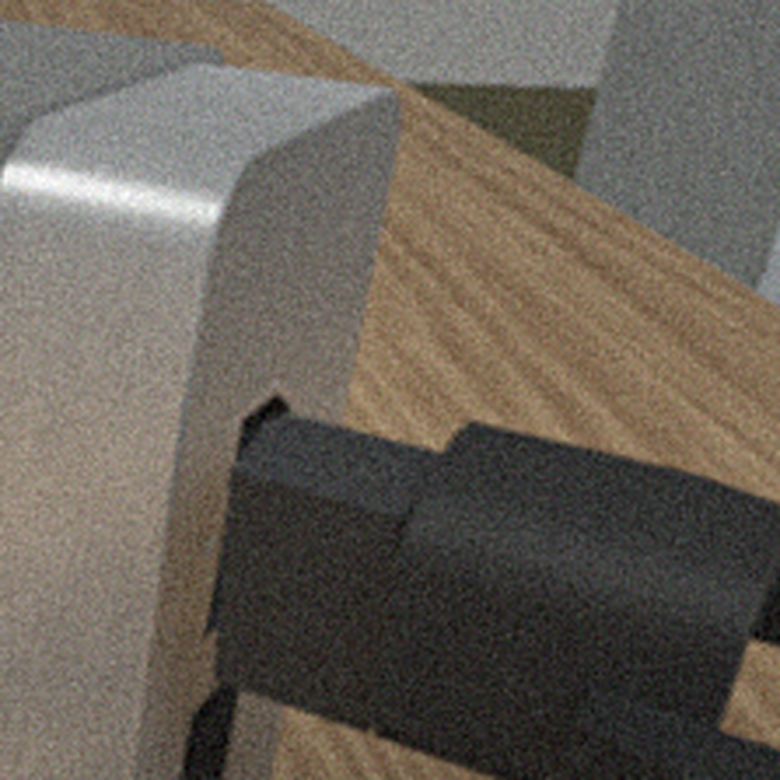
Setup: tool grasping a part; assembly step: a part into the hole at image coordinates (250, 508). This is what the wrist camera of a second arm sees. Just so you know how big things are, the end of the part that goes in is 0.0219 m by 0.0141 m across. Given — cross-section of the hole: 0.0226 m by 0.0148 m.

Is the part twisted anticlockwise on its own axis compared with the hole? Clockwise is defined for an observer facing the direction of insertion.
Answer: yes

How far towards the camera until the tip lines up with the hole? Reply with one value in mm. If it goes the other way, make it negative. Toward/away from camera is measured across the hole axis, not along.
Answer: -17.6

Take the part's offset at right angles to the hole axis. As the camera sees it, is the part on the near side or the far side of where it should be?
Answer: the near side

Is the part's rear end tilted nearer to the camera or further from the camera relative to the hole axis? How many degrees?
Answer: 0 degrees

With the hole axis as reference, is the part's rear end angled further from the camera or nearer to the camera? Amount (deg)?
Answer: 0 degrees

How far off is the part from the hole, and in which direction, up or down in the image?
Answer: 2.0 mm down
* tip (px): (254,532)
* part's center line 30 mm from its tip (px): (653,650)
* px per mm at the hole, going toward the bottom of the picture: 10.7
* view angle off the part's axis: 75 degrees
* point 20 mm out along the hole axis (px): (473,571)
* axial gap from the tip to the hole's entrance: 5.7 mm
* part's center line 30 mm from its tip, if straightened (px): (654,649)
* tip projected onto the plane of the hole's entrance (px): (188,513)
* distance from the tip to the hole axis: 17.7 mm
